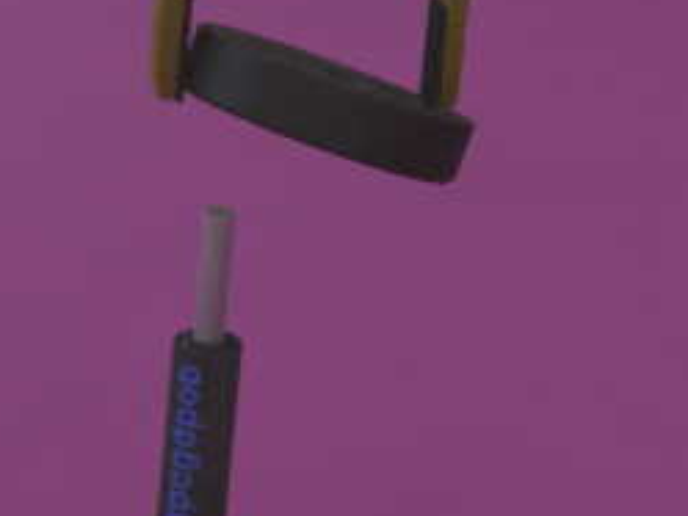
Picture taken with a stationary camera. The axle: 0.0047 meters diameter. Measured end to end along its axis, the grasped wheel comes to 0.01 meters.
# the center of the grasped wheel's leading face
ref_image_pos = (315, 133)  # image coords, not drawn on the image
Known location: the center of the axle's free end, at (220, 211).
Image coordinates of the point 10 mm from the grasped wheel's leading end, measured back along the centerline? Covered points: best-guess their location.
(337, 74)
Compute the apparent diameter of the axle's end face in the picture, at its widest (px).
31
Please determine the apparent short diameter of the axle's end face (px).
9
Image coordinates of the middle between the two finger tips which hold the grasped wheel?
(303, 100)
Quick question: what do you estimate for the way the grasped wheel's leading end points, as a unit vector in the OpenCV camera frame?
[-0.36, 0.93, 0.05]
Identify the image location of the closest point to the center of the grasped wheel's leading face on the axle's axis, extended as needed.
(226, 153)
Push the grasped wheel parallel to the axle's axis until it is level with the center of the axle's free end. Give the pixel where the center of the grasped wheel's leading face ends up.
(309, 190)
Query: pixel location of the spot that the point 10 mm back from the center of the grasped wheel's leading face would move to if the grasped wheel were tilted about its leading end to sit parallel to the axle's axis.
(321, 73)
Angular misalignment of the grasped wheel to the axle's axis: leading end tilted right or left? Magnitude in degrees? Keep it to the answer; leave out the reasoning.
15° left
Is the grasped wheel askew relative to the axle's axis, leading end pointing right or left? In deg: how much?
15° left
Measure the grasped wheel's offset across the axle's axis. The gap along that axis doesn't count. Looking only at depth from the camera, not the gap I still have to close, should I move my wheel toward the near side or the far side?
Toward the near side.
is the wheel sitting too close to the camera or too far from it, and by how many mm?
too far from the camera, 14.9 mm
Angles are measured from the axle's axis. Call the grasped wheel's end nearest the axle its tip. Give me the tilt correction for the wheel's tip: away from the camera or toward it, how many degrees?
Away from the camera, 11°
